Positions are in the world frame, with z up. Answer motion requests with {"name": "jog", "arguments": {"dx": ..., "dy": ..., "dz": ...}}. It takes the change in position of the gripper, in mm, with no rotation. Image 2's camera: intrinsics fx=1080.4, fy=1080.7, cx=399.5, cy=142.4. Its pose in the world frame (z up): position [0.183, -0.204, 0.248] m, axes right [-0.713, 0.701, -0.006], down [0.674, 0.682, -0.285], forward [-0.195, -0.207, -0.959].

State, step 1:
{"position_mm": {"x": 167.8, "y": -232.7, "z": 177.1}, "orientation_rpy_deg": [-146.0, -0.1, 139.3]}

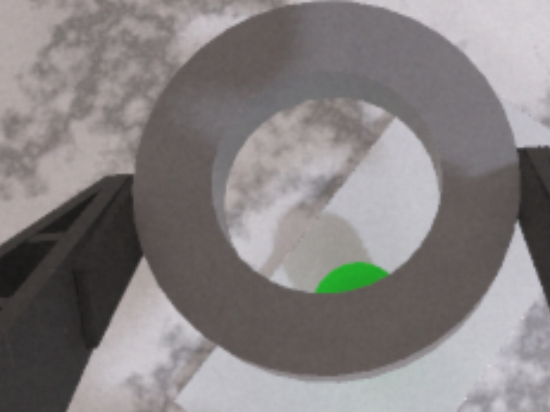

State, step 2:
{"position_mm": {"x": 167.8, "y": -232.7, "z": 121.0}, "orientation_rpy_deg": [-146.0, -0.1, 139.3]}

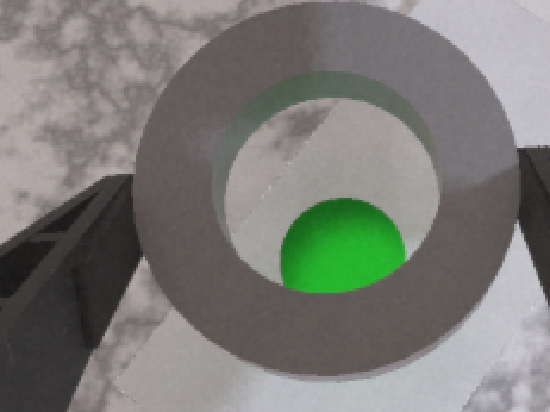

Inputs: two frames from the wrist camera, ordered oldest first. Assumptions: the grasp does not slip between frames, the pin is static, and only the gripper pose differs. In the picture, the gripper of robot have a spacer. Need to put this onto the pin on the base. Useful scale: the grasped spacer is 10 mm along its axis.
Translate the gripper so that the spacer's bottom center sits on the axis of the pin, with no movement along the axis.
{"name": "jog", "arguments": {"dx": 1.4, "dy": 0.6, "dz": 0.0}}

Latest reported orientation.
[-146.0, -0.1, 139.3]
